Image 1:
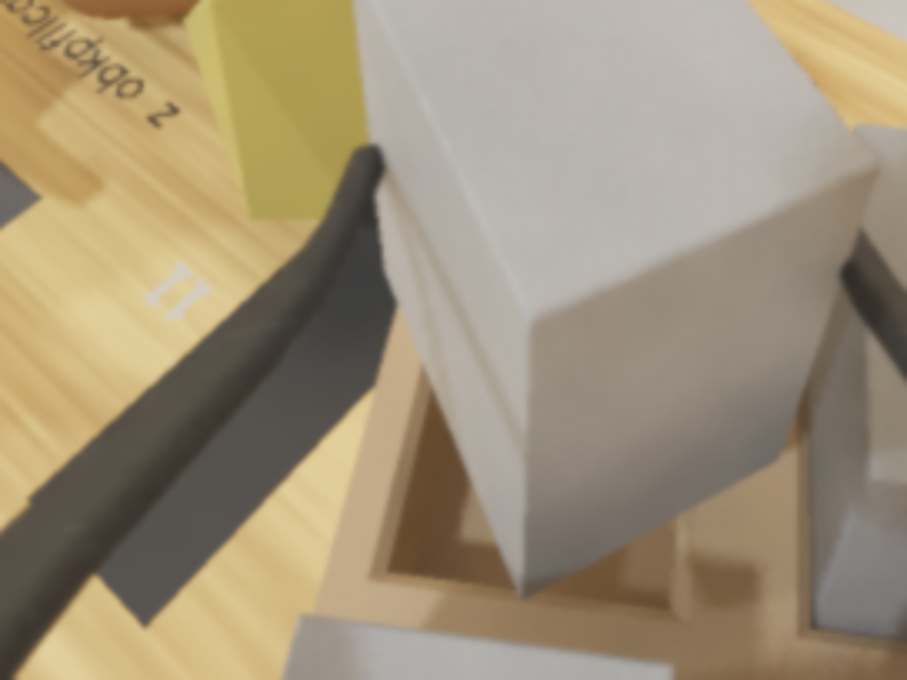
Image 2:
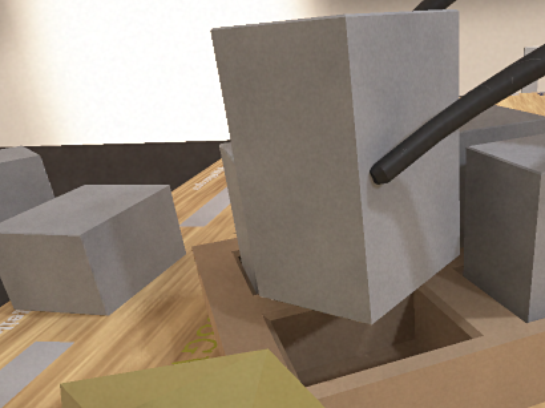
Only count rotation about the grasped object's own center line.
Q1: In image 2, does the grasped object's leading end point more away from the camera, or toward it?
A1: Away
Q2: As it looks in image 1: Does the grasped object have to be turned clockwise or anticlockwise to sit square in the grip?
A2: Clockwise
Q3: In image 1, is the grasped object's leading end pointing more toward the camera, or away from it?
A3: Away
